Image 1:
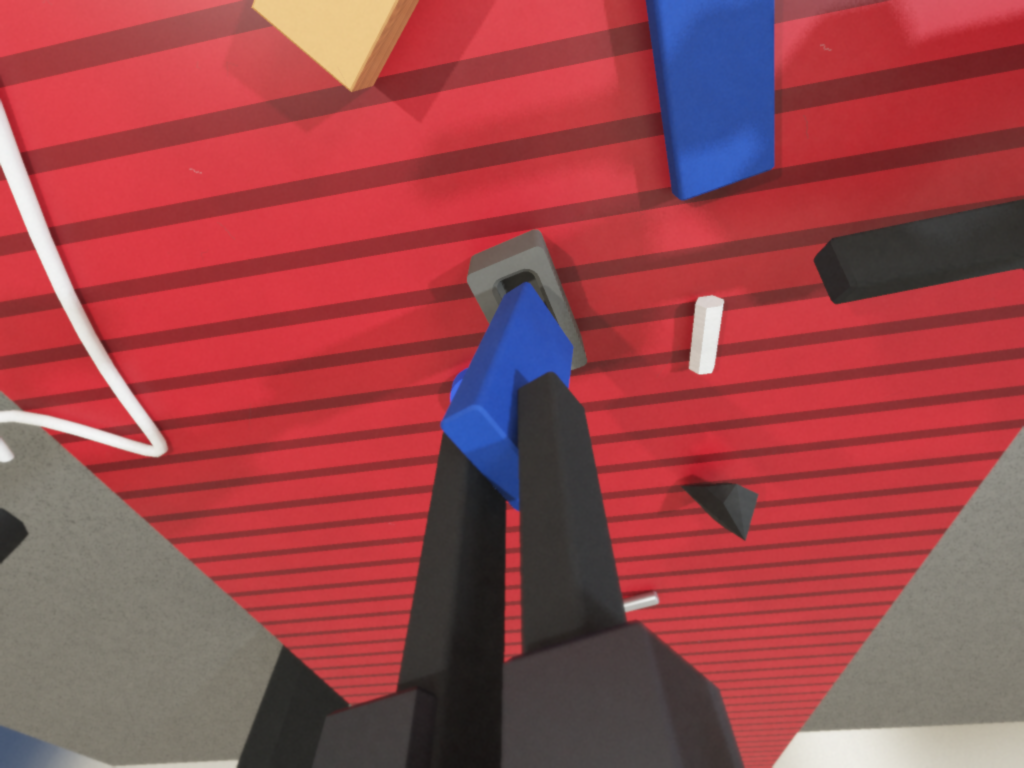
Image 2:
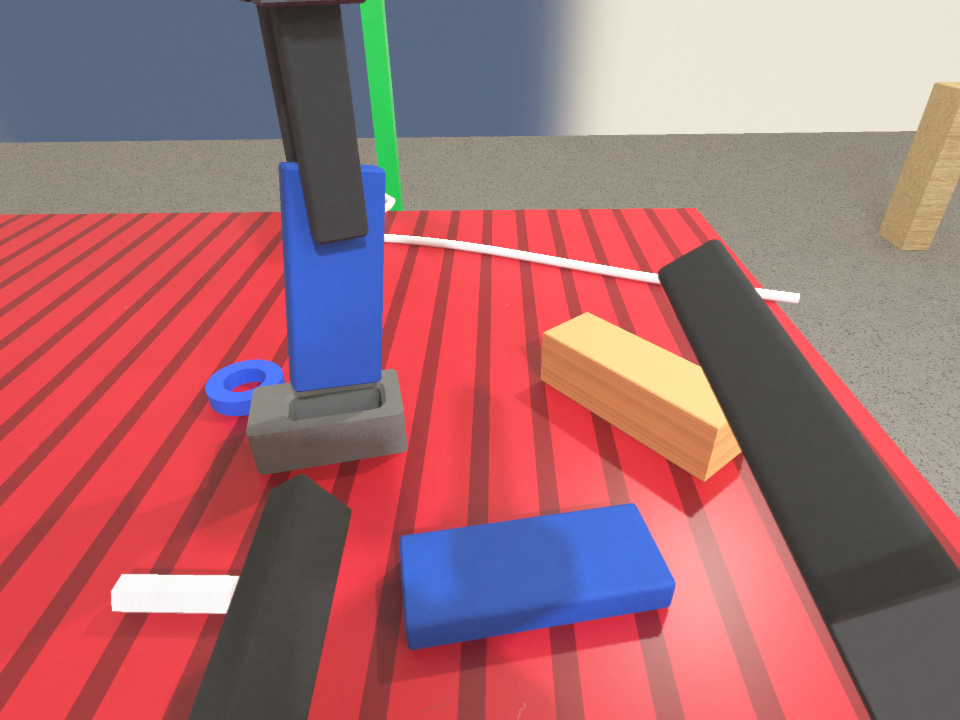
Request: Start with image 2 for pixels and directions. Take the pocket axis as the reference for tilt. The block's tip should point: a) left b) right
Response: b
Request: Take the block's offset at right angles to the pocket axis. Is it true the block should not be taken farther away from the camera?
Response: No
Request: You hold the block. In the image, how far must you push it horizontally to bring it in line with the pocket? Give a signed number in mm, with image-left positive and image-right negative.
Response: +2.0 mm
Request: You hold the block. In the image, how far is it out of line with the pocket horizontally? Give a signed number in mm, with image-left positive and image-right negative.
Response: -2.0 mm
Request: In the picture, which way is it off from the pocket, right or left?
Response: right
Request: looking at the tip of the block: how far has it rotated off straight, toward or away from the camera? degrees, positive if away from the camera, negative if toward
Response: -6.6°
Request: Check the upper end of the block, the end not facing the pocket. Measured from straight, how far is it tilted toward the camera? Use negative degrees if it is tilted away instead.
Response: -6.6°
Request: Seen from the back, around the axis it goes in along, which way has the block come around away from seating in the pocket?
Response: Counterclockwise
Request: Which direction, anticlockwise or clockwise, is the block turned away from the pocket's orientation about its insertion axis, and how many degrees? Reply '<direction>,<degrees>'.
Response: anticlockwise,12.8
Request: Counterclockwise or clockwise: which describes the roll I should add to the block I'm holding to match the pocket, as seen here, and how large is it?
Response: Clockwise, 12.8°.
